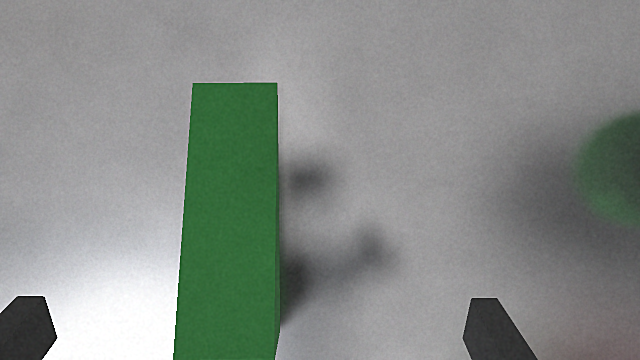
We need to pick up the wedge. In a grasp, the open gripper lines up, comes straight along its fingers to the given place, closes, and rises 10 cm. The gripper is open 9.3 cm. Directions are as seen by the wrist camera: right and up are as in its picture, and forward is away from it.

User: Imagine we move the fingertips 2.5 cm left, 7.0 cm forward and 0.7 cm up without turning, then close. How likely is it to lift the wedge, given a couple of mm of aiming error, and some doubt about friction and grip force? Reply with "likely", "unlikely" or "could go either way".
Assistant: likely
